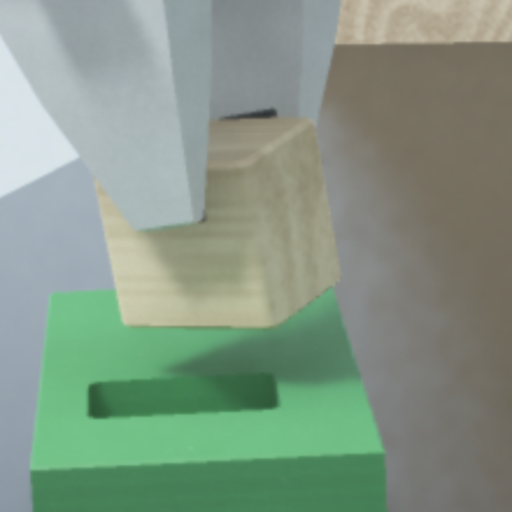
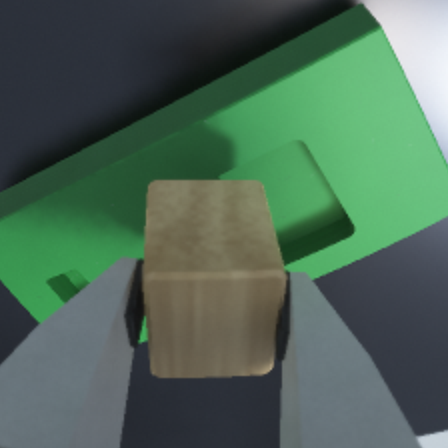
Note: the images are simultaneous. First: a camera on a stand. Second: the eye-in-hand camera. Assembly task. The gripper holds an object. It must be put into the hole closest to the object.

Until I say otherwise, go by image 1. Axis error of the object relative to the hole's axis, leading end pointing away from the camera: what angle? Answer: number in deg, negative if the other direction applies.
5

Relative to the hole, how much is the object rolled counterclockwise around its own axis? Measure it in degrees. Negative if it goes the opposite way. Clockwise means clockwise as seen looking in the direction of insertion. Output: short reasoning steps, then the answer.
Across its leading end, its midline runs from (160,304) to (307,305)
Matched to the hole, that would run from (147,320) to (318,288)
So it's rolled about 33° clockwise
So: -33

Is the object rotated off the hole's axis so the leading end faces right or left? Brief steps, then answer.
Leading end at (232,304)
20 mm back along its center line: (213,201)
If it were straight, that would be at (228,196)
The difference has a component of 15.2 px left
At about 5.57 px/mm, that's 15.2 / 5.57 = 2.7 mm
Its tail end leans asin(2.7 / 20) = 8° that way, so its leading end points right
So: Right

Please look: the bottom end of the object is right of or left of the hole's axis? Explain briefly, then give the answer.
Leading end at (232,304), hole at (182,395)
Gap along the axis ≈ 12.3 mm
Pushed straight in, it lands at (235,369)
Its miss has a component of 54.3 px right
Scale that way ≈ 5.54 px/mm
Offset = 54.3 / 5.54 = 9.8 mm
So: Right

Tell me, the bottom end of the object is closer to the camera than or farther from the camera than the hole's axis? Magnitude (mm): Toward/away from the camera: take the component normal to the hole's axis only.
Farther, 17.1 mm

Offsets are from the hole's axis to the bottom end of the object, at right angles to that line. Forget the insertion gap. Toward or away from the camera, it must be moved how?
Toward the camera

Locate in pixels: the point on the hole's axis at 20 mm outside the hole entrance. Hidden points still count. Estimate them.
(177,286)

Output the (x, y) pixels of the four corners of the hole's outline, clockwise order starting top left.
(88,382), (274,372), (281,409), (86,419)

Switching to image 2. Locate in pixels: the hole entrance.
(284,209)

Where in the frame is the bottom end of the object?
(204,234)

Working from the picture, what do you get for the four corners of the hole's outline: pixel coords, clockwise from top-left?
(206,181), (300,135), (358,233), (270,271)

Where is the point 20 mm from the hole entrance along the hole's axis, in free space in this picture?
(287,256)

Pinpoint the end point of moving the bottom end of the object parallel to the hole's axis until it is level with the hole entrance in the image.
(209,206)

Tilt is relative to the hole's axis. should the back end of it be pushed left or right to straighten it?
left

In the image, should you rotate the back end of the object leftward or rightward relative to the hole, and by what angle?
Leftward, 9°
